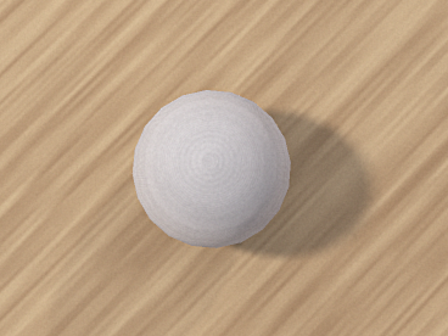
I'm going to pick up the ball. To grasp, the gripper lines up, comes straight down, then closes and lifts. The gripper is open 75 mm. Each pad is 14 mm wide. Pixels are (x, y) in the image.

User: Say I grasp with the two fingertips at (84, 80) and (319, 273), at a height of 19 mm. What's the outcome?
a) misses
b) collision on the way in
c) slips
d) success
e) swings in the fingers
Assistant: d
